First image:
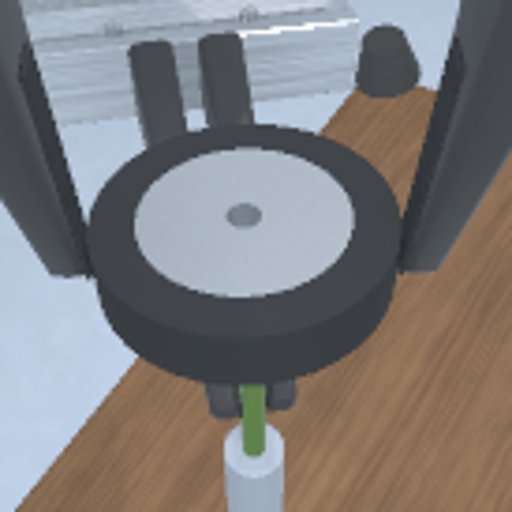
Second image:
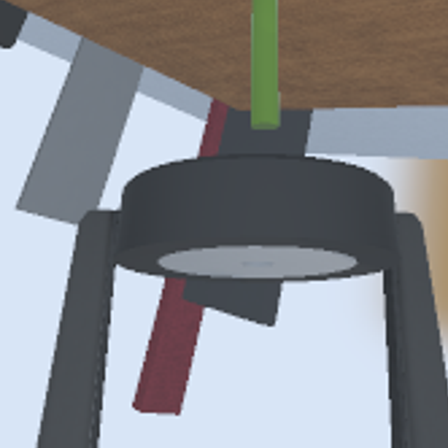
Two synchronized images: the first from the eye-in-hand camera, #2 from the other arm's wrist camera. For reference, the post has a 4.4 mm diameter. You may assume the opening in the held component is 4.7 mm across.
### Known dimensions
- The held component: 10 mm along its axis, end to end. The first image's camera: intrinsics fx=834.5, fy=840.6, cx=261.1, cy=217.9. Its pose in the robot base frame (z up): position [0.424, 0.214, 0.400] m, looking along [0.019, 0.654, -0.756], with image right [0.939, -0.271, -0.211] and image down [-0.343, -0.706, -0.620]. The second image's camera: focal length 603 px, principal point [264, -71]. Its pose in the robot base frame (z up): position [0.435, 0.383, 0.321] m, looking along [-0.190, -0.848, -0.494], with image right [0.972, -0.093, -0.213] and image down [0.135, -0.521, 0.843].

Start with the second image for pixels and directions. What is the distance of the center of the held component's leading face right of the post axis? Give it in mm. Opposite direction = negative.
-1.0

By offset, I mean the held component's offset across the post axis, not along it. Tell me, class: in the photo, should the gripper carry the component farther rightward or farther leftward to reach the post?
It should carry it farther rightward.

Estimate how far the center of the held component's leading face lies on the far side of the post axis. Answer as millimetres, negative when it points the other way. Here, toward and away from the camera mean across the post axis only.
3.5

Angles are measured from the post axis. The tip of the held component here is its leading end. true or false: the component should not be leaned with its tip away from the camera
true

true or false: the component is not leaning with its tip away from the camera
false
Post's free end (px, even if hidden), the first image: [250, 288]
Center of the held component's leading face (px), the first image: [246, 268]
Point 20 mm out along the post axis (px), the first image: [248, 192]
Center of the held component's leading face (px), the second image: [258, 192]
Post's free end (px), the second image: [264, 126]
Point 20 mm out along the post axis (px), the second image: [265, 275]
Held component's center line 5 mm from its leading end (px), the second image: [257, 228]
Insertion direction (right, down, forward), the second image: [0.00, -0.85, 0.52]
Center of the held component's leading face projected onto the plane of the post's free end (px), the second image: [258, 132]
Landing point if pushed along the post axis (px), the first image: [247, 308]
